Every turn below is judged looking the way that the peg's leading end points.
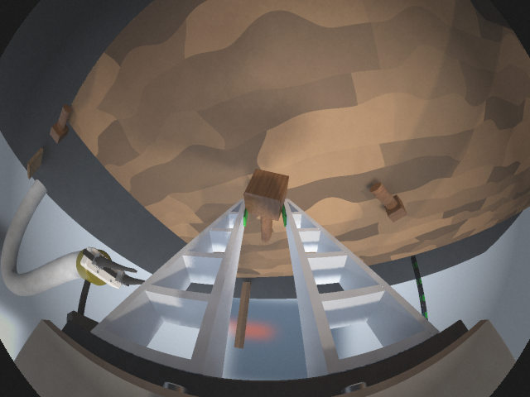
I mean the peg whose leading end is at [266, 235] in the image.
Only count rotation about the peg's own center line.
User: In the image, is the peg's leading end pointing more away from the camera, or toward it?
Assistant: away
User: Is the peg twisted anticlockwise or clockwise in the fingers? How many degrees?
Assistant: 17° clockwise
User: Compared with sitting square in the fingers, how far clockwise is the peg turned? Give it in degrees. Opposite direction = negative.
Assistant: 17
